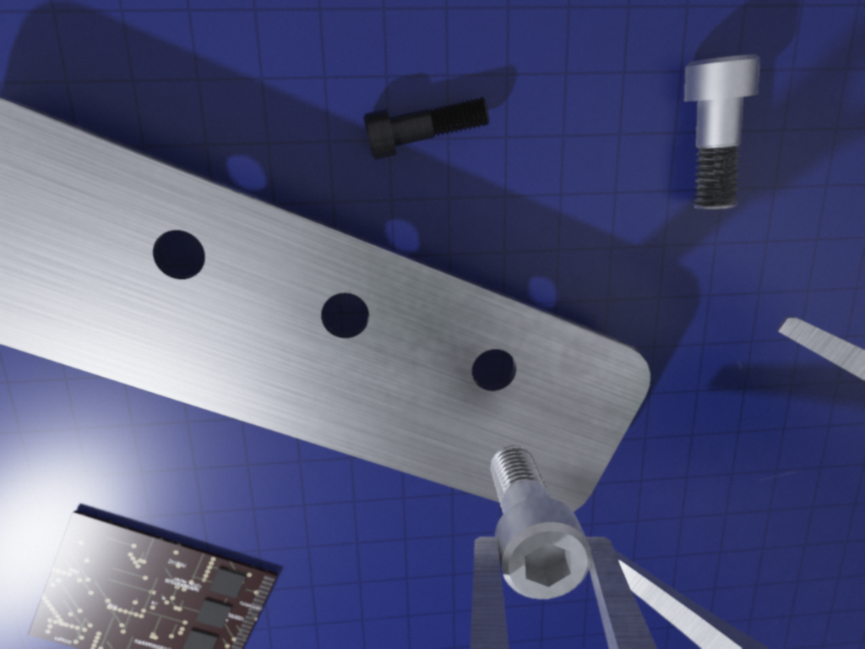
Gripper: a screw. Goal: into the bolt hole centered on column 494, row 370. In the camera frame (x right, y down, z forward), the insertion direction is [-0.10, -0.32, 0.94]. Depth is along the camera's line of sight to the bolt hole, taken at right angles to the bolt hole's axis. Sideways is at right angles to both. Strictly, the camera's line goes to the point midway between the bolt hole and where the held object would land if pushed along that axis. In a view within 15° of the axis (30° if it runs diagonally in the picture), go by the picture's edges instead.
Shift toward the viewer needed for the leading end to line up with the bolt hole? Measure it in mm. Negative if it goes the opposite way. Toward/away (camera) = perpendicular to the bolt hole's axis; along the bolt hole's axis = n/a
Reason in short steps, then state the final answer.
Leading end at [512, 464], bolt hole at [494, 370]
Gap along the axis ≈ 22.4 mm
Pushed straight in, it lands at [496, 424]
Its miss has a component of 50.7 px away from the viewer
Scale that way ≈ 3.07 px/mm
Offset = 50.7 / 3.07 = 16.5 mm
=> 16.5
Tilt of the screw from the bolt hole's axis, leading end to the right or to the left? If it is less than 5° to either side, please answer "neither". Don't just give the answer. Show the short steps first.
Leading end at [512, 464]
30 mm back along its center line: [537, 534]
If it were straight, that would be at [541, 536]
The difference has a component of 3.4 px to the left
At about 4.58 px/mm, that's 3.4 / 4.58 = 0.7 mm
Its back end leans asin(0.7 / 30) = 1° that way, so its leading end points to the right
=> neither
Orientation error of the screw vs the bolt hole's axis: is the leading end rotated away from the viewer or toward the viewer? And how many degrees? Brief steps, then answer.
If it were straight, the screw would be seen about 33° from end-on
It's seen about 31° from end-on
Its back end leans 33 - 31 = 2° toward the viewer, so its leading end points away from the viewer
=> Away, 2°
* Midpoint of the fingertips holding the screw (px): [541, 543]
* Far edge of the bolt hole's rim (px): [502, 389]
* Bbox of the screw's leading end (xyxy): [490, 444, 533, 483]
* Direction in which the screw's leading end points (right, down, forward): [-0.06, -0.30, 0.95]
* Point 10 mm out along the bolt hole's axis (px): [501, 384]
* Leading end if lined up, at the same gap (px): [510, 404]
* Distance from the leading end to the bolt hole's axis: 17.6 mm
